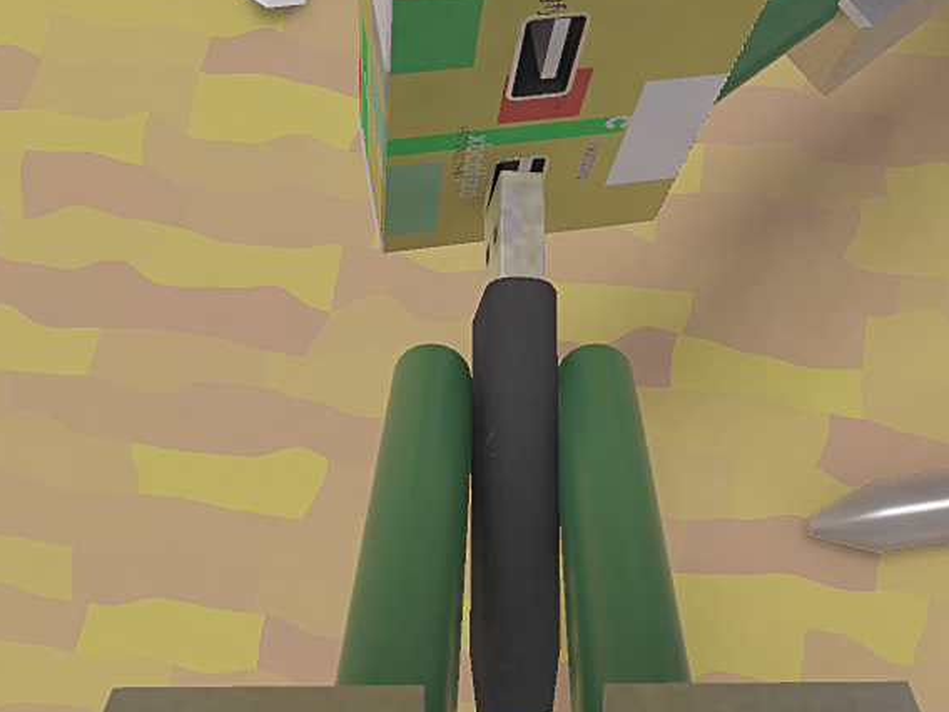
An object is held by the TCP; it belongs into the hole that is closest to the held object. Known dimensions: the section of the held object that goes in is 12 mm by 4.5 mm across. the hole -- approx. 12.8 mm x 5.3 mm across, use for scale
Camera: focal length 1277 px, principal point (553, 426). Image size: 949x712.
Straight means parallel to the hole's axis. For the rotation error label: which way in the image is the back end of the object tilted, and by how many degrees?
Left, 10°
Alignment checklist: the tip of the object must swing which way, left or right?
left
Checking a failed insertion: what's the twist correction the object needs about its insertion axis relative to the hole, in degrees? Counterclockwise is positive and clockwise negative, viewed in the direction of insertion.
3°
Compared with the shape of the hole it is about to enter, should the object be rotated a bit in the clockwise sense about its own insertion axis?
No
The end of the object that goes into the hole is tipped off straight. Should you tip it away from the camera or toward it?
toward
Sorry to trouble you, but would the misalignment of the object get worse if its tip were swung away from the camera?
Yes
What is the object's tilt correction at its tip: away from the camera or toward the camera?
The tip needs 2° toward the camera.
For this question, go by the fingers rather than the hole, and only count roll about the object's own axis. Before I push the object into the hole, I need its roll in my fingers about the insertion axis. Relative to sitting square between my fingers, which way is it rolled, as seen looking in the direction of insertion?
Clockwise
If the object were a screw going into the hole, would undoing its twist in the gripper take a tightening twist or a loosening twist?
It would take a loosening twist of 9 degrees.
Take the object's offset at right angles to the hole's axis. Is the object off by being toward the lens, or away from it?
Toward the lens, 2.8 mm.
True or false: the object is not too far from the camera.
True
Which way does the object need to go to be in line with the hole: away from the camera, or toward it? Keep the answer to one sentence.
It needs to go away from the camera.
